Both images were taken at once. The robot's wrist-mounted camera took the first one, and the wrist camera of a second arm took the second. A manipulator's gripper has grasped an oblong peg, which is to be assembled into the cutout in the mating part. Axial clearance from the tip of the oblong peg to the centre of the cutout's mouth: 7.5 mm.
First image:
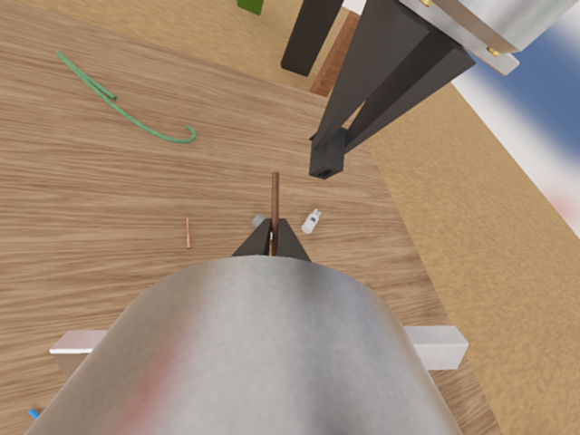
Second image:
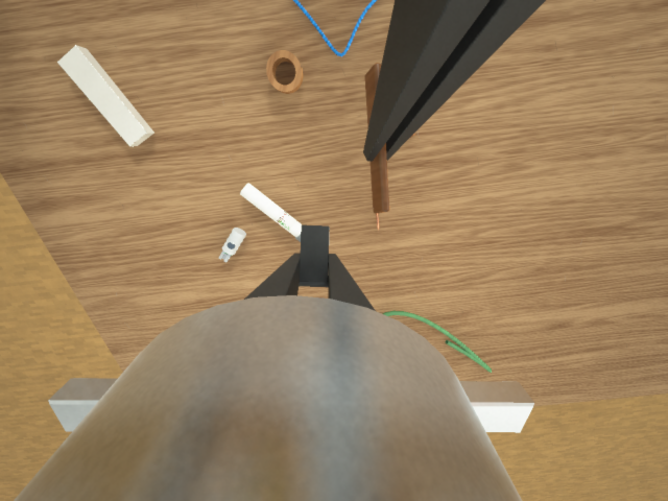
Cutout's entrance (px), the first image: (325, 173)
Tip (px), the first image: (275, 174)
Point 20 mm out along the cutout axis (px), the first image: (322, 206)
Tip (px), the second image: (381, 212)
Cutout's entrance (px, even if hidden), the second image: (316, 226)
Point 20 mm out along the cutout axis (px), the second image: (317, 182)
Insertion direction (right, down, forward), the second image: [-0.04, 1.00, 0.05]
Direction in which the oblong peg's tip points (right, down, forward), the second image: [0.07, 1.00, 0.07]
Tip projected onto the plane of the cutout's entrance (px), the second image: (380, 228)
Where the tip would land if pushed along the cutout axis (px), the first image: (277, 161)
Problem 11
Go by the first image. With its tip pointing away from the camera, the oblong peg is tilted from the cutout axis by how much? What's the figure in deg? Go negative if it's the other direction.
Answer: -2
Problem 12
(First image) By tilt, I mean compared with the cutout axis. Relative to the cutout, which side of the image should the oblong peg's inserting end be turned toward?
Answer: Right
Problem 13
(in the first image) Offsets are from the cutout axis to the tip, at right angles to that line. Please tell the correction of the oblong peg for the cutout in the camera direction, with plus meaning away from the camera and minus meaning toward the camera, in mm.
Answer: +11.0 mm
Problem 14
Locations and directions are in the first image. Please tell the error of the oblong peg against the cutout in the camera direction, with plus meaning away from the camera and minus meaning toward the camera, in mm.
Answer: -11.0 mm
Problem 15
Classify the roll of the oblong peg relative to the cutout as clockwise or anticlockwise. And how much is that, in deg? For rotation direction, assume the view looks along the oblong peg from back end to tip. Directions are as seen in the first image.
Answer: Anticlockwise, 21 degrees
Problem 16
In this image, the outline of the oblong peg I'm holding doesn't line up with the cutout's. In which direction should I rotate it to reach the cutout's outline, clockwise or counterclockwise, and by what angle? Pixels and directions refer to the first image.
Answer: Clockwise, 21°.
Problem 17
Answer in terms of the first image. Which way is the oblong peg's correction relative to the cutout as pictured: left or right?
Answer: Right
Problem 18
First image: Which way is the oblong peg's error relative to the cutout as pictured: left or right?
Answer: Left
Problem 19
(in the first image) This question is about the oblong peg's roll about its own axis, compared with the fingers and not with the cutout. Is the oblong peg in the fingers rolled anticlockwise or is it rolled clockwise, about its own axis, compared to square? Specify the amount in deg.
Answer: Clockwise, 2 degrees
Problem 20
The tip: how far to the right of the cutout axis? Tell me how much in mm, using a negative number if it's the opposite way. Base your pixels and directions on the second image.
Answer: 29.8
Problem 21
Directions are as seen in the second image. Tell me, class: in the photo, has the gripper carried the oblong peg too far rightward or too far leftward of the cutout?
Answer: It has carried it too far rightward.
